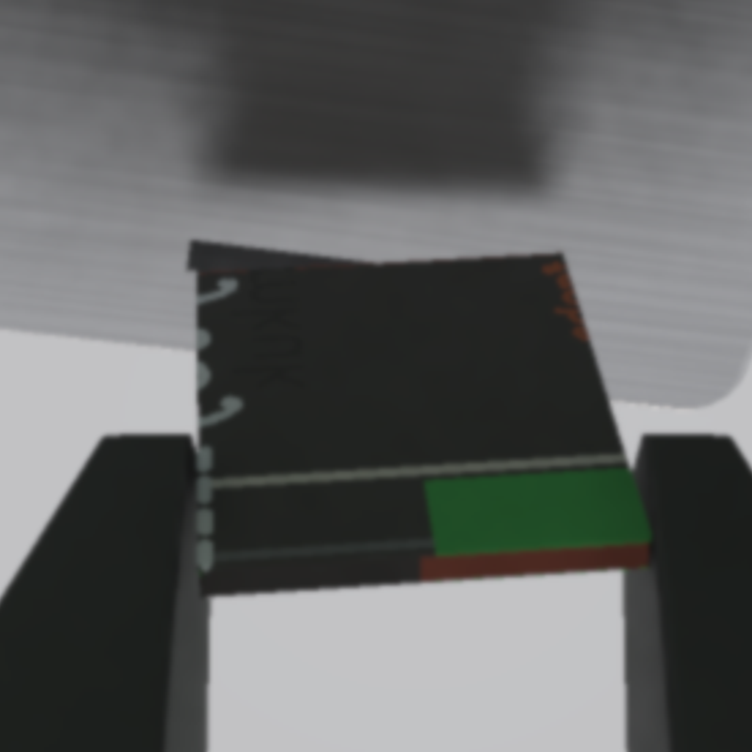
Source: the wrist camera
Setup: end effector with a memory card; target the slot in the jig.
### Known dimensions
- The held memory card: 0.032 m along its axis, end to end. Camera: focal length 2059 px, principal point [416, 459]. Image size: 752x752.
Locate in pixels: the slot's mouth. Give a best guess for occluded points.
[367, 277]

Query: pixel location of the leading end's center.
[380, 274]

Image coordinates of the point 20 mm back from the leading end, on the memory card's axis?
[407, 443]

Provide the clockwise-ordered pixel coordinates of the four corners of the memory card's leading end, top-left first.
[196, 271], [562, 250], [561, 278], [198, 299]

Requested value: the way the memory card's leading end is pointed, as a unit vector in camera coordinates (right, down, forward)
[-0.09, -0.56, 0.82]

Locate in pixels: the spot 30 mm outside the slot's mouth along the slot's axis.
[375, 604]

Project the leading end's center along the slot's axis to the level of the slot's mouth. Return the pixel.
[379, 230]

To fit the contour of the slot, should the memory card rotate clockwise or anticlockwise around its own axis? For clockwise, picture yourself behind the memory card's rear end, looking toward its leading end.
Clockwise

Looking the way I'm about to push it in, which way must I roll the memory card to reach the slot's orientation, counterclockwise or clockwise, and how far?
Clockwise, 10.7°.

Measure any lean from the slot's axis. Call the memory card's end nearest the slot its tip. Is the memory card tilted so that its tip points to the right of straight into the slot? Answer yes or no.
no

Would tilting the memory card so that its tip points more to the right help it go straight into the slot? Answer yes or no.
yes

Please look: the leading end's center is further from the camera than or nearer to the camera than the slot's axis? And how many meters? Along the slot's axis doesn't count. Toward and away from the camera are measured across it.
0.004 m nearer

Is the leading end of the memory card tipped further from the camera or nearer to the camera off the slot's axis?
Further

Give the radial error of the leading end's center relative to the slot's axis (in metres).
0.004
